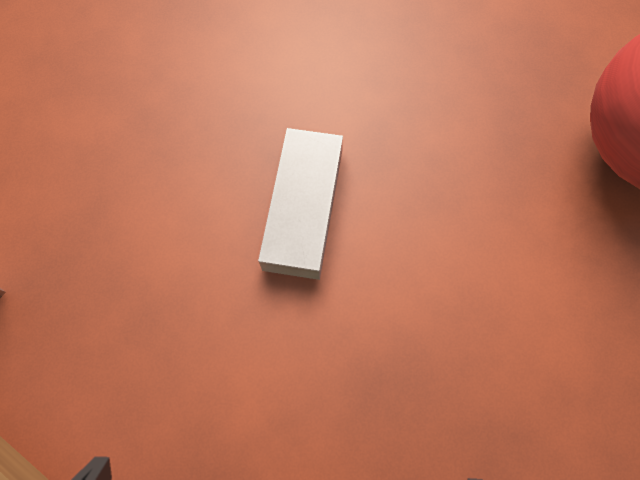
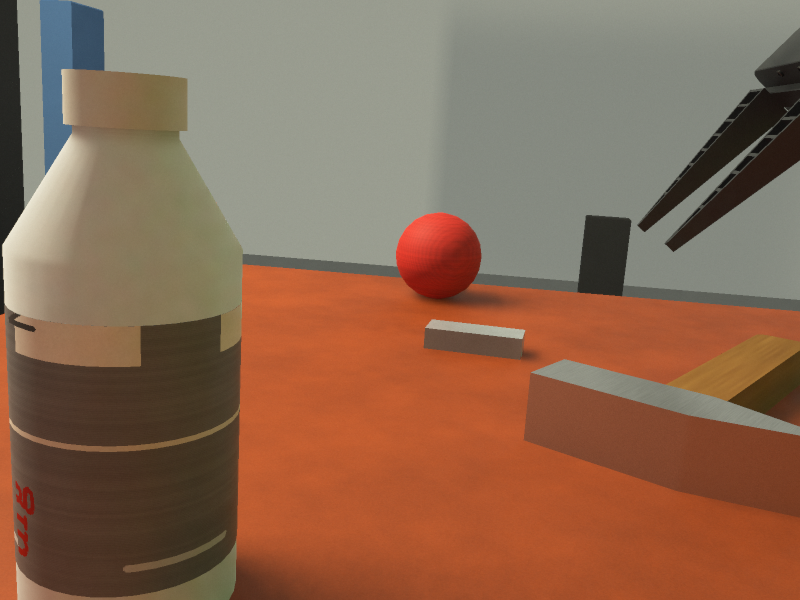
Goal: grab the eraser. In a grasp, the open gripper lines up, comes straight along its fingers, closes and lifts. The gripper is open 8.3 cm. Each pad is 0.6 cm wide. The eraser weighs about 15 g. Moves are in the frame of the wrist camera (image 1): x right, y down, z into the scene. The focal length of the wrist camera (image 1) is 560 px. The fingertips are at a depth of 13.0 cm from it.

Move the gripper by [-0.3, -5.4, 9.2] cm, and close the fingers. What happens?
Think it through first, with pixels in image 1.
Open fingertips: [188, 239] and [396, 248]
Their height above the table: 0.9 cm
Way in: clear.
The fingers overlap it by 0.7 cm from their tips.
Width at the pads: 2.4 cm
Once gripped, the pads press on it about 10° from head-on.
Weight: about 15 g
Center of mass: [303, 202]
The pads can hold that.
Answer: It's held firmly, and lifts cleanly.
